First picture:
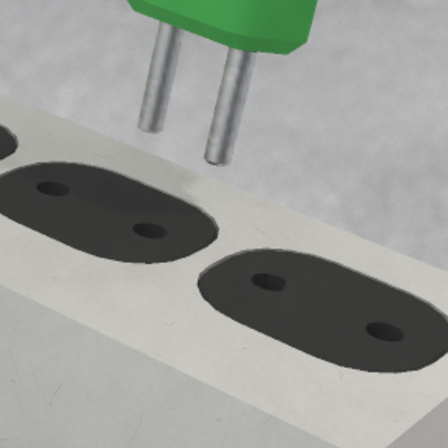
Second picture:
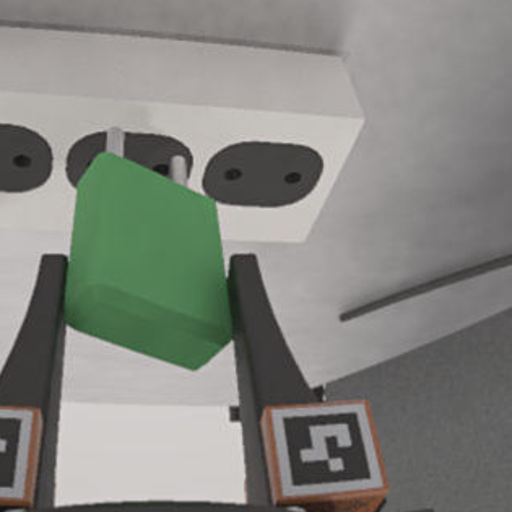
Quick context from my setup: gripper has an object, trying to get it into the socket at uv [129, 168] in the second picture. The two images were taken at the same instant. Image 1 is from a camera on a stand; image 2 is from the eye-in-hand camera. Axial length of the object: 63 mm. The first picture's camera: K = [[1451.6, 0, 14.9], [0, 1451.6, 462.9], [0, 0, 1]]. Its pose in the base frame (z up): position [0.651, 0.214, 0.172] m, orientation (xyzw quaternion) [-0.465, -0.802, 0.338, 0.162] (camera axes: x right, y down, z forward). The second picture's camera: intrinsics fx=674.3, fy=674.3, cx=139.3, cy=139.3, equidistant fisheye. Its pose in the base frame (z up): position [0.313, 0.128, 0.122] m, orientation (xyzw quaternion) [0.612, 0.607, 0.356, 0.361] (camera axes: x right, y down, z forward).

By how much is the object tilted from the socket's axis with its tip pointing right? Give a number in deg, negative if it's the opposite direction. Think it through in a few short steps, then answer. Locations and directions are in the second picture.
Tip at (147, 147)
50 mm back along its center line: (149, 289)
If it were straight, that would be at (156, 312)
The difference has a component of 6.4 px left
At about 4.7 px/mm, that's 6.4 / 4.7 = 1.4 mm
Its back end leans asin(1.4 / 50) = 2° that way, so its tip points right
So: 2
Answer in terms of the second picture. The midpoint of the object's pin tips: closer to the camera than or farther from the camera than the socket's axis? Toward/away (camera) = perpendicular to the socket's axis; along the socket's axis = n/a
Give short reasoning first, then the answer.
The second picture: tip at (147, 147), socket at (129, 168)
The first picture: tip at (181, 146), socket at (100, 209)
Let g be the gap along the axis, d the offset away from the second picture's camera, and s the offset to the right in the second picture
s ≈ 5.2 mm
In the second picture it looks -5.5 mm out along the axis: 0.74 g + 0.67 d - 0.01 s = -5.5
In the first picture it looks 11.8 mm out along the axis: 0.92 g - 0.37 d - 0.16 s = 11.8
Solving: g = 7.2 mm, d = -16.1 mm
So: closer
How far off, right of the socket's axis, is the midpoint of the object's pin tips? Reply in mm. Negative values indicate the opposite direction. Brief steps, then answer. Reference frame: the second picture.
Tip at (147, 147), socket at (129, 168)
Gap along the axis ≈ 7.3 mm
Pushed straight in, it lands at (146, 127)
Its miss has a component of 18.5 px right
Scale that way ≈ 3.56 px/mm
Offset = 18.5 / 3.56 = 5.2 mm
So: 5.2
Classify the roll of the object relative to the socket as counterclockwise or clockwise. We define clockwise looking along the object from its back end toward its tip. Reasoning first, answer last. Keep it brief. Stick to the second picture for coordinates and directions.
Across its tip, its midline runs from (108, 128) to (183, 164)
Matched to the socket, that would run from (103, 142) to (190, 151)
So it's rolled about 23° clockwise
So: clockwise
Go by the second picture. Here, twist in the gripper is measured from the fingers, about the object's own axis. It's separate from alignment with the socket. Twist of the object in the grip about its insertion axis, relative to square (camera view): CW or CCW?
CW
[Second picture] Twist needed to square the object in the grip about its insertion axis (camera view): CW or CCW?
CCW
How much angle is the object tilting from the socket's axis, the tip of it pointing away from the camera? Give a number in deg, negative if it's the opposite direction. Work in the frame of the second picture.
10
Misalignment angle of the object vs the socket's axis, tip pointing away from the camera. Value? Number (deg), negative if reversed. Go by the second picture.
10
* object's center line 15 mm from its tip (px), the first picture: (203, 52)
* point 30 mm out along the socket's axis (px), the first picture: (131, 19)
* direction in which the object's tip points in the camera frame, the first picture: [-0.18, 0.90, 0.41]
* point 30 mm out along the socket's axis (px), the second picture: (131, 253)
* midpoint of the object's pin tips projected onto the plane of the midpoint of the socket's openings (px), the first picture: (173, 188)
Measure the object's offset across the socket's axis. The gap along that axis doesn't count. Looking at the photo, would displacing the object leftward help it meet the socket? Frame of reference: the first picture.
Yes
